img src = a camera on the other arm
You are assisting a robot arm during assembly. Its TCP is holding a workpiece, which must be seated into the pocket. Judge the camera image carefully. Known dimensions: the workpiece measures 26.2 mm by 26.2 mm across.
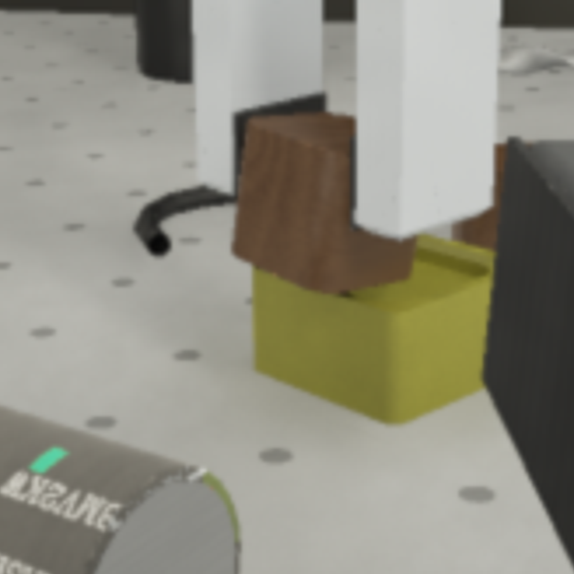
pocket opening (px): (389,264)
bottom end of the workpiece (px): (320,264)
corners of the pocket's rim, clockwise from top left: (272,265), (383,230), (508,263), (395,304)
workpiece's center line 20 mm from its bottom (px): (336,156)
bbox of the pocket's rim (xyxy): [272, 230, 508, 304]
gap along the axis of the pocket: 4.0 mm
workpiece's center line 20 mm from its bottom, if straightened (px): (319,156)
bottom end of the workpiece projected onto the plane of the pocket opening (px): (320,285)

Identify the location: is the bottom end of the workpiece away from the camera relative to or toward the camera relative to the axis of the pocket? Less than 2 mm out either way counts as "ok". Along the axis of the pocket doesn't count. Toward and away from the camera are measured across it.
toward

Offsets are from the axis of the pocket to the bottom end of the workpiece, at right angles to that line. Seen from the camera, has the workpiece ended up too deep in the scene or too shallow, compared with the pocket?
Too shallow

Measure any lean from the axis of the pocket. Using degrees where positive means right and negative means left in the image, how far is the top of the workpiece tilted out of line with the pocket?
8.6°
